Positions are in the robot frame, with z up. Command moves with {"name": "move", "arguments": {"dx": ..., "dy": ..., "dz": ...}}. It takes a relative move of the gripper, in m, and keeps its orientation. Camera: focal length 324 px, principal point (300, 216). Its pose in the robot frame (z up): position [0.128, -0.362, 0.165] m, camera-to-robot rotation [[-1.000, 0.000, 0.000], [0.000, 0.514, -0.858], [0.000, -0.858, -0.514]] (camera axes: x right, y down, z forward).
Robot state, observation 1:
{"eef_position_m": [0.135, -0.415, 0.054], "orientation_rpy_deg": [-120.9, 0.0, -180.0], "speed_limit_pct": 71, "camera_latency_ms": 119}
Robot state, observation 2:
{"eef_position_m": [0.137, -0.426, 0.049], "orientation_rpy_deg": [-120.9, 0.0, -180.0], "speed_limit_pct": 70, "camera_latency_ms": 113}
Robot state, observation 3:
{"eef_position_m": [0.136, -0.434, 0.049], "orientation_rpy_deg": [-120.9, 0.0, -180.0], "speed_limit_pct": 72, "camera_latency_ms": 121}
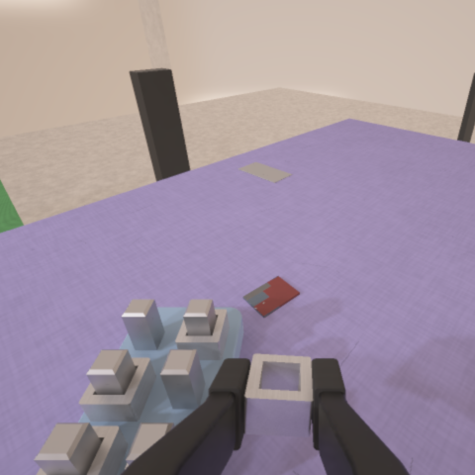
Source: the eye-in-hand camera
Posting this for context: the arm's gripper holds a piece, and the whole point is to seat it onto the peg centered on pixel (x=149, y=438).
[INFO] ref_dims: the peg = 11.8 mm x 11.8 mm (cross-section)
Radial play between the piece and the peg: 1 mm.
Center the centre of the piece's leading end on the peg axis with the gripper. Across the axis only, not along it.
{"name": "move", "arguments": {"dx": 0.044, "dy": 0.008, "dz": 0.000}}

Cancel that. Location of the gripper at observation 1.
[0.135, -0.415, 0.054]
